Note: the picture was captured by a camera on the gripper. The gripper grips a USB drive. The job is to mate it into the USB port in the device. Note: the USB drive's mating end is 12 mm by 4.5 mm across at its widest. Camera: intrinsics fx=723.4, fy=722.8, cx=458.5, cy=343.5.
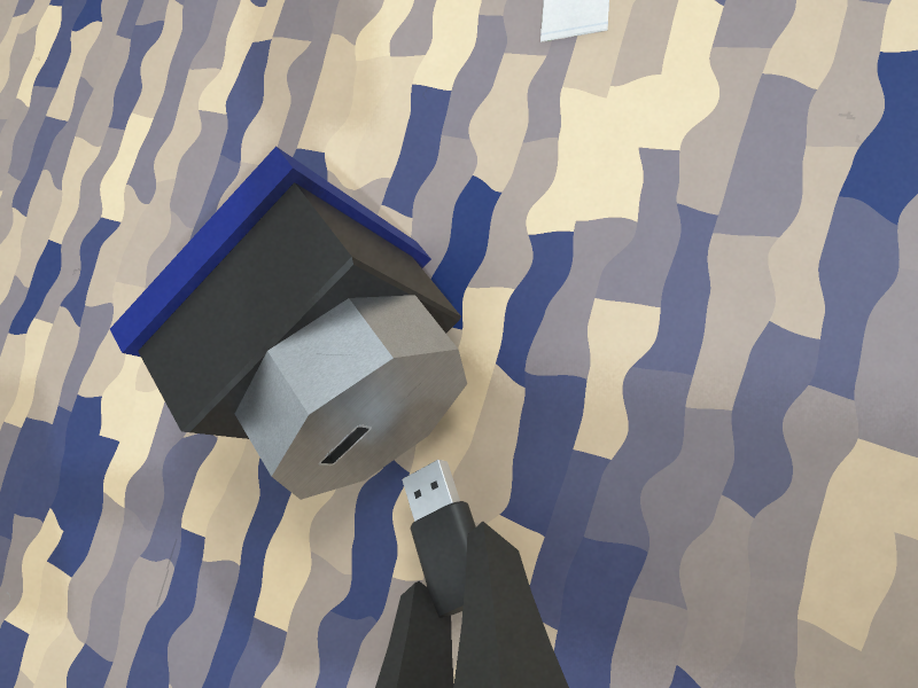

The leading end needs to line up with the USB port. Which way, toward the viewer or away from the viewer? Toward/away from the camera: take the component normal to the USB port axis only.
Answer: toward

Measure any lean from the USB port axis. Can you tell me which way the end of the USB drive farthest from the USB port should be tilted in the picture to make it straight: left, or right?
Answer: Right

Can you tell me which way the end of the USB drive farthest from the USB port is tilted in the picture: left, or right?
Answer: Left

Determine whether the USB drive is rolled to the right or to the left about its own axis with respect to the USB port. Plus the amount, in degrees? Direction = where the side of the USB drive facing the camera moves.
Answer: left, 3.3°

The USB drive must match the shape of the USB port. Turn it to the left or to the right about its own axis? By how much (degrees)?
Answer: right, 3.3°

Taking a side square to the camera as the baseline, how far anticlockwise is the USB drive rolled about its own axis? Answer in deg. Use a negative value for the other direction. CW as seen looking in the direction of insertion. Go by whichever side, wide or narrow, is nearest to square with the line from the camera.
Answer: 29.3

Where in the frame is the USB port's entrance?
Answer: (345, 445)

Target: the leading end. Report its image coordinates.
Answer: (424, 469)

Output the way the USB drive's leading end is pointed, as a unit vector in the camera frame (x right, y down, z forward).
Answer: [-0.31, -0.84, 0.45]

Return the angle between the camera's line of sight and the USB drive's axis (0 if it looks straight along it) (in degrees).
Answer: 71.5°

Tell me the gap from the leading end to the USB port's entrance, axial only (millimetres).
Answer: 8.5 mm

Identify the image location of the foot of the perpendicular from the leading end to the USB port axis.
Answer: (364, 474)

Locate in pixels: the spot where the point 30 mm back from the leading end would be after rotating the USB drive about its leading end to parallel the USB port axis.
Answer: (493, 567)

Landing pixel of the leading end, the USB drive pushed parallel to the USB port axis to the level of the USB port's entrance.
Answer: (406, 444)
